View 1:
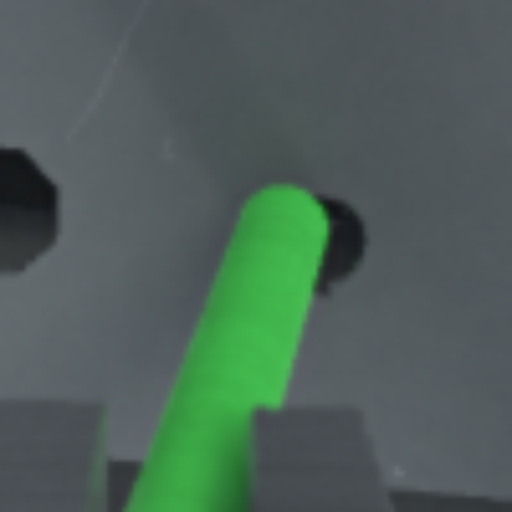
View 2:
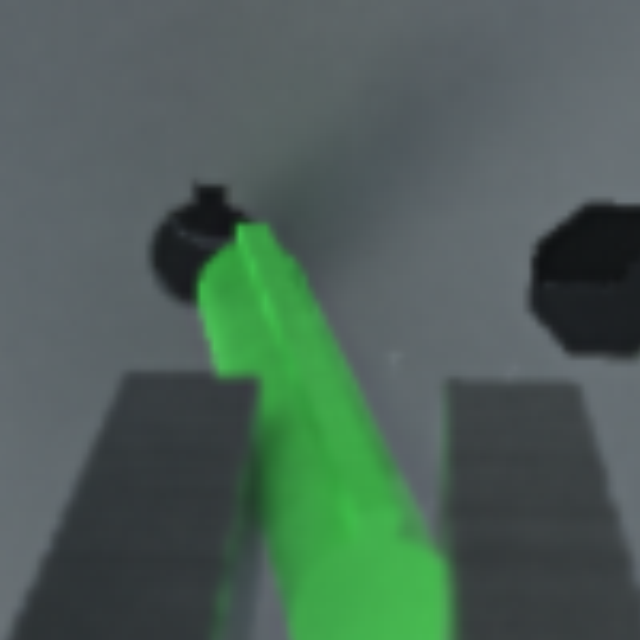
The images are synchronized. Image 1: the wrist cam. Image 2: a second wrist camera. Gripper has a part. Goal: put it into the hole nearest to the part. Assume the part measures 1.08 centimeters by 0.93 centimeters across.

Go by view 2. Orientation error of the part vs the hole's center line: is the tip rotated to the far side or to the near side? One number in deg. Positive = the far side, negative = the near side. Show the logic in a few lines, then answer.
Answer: If it were straight, the part would be seen about 18° from end-on
It's seen about 14° from end-on
Its rear end leans 18 - 14 = 4° to the near side, so its tip points to the far side
Final answer: 4

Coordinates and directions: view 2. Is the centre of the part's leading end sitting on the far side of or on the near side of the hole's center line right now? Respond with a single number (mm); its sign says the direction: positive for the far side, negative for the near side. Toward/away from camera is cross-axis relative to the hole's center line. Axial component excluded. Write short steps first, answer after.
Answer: View 2: tip at (252, 293), hole at (208, 256)
View 1: tip at (283, 227), hole at (320, 242)
Let g be the gap along the axis, d the offset away from view 2's camera, and s the offset to the right in view 2
s ≈ 4.1 mm
In view 2 it looks 2.7 mm out along the axis: 0.3 g + 0.95 d - 0.03 s = 2.7
In view 1 it looks -1.5 mm out along the axis: 0.34 g - 0.94 d - 0.09 s = -1.5
Solving: g = 2.6 mm, d = 2.1 mm
Final answer: 2.1

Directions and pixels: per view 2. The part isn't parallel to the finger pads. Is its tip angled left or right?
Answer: Left

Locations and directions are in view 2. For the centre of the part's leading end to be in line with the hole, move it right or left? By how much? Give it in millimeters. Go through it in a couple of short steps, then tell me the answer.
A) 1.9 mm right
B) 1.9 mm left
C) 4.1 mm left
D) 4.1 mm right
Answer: Tip at (252, 293), hole at (208, 256)
Gap along the axis ≈ 2.7 mm
Pushed straight in, it lands at (252, 283)
Its miss has a component of 46.8 px right
Scale that way ≈ 11.48 px/mm
Offset = 46.8 / 11.48 = 4.1 mm
Final answer: C

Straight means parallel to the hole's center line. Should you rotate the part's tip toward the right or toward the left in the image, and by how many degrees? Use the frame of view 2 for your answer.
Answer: Toward the right, 6°

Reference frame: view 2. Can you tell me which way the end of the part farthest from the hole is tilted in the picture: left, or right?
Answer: Right
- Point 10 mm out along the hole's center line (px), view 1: (319, 275)
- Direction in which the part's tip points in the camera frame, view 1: [0.20, -0.41, 0.89]
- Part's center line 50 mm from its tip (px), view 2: (320, 474)
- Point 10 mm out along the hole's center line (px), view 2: (203, 291)
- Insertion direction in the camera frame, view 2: [-0.01, -0.27, 0.96]
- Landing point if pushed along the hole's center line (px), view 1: (284, 218)

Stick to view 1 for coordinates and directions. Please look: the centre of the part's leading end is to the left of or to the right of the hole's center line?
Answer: Left
